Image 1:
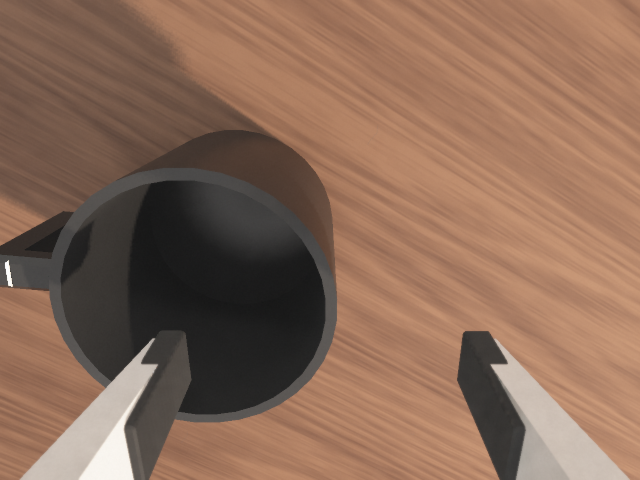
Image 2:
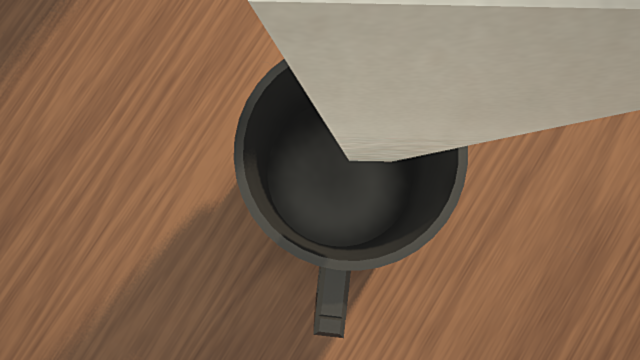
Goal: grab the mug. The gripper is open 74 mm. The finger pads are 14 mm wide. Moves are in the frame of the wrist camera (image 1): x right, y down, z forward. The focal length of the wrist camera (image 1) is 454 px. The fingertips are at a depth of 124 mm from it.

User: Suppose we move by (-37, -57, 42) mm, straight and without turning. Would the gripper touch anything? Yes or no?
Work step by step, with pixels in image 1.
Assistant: Path of the gripper's tip: (323, 356) to (221, 172)
Height above the table: 98 mm to 38 mm
After 49 mm, a finger hits the mug at (80, 225).
Answer: Yes

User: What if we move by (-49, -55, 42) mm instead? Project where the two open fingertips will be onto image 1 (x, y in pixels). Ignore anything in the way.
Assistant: (87, 176) and (289, 176)

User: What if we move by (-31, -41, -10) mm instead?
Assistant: (55, 205) and (349, 204)
